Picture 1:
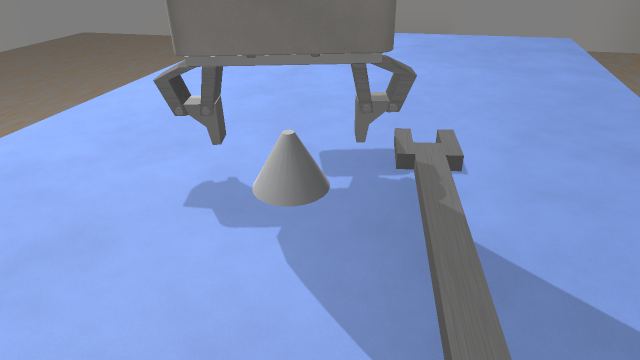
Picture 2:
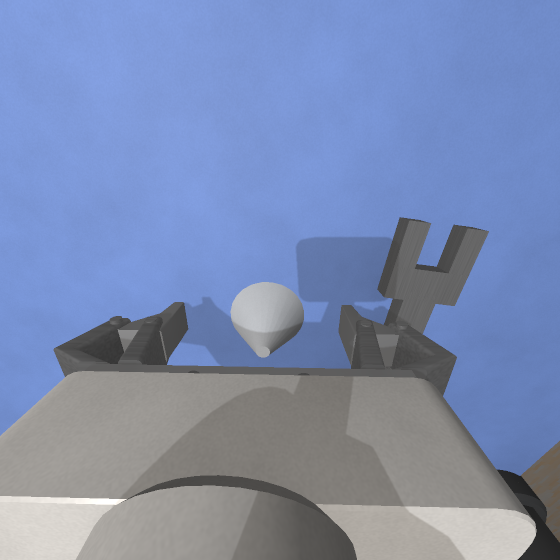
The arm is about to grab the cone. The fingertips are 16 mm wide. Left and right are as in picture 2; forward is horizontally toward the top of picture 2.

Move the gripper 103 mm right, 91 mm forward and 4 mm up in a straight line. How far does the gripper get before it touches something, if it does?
All the way
